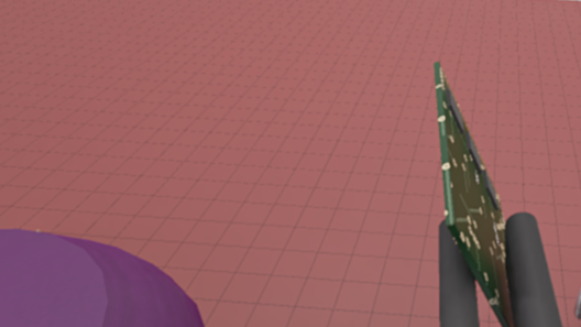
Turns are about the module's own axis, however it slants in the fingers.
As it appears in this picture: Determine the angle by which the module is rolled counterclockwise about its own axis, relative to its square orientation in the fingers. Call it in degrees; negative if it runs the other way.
18
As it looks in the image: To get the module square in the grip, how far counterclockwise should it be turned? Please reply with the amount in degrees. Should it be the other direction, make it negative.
-18
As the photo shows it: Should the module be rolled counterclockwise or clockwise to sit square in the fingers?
clockwise
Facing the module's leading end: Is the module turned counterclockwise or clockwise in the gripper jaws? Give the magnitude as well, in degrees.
18 deg clockwise
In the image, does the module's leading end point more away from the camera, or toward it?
away
